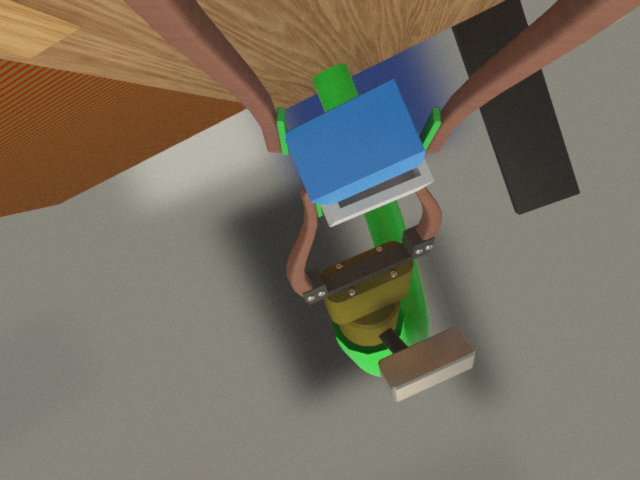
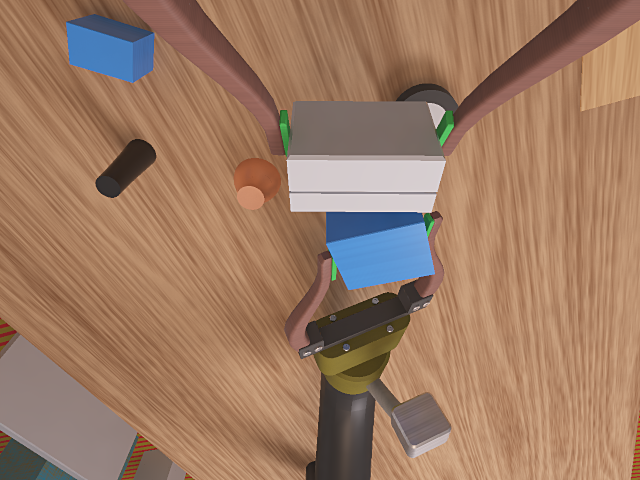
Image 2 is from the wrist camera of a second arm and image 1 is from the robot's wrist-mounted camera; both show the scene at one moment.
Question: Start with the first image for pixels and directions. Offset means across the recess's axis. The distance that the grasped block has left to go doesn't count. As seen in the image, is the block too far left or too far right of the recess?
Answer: Too far left
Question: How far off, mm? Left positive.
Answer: 6.7 mm
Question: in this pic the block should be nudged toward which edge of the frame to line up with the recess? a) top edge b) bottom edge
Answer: a
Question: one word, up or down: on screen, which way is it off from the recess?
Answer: down
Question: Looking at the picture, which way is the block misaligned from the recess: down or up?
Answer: Down
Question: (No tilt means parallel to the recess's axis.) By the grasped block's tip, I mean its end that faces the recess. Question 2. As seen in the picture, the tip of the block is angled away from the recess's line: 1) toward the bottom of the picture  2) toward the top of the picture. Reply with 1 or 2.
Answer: 2
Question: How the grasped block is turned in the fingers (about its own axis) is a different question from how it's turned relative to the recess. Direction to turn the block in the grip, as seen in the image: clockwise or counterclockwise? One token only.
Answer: clockwise
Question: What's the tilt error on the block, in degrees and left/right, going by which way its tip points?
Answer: 17° right
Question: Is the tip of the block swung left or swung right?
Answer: It's swung right.
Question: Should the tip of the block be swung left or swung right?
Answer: It should be swung left.
